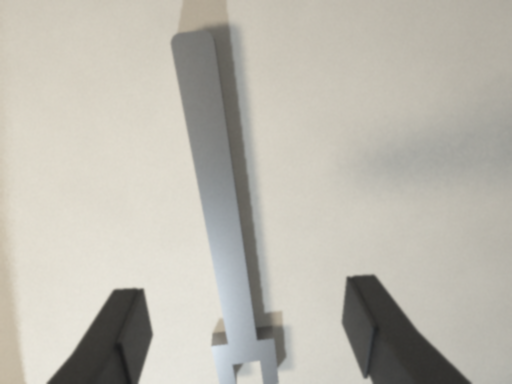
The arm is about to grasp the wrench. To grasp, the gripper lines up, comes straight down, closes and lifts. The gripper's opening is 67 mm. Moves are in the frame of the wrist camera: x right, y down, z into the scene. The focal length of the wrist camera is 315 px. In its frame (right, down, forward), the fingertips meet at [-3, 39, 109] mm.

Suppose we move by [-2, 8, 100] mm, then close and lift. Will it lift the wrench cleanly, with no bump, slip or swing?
Yes.
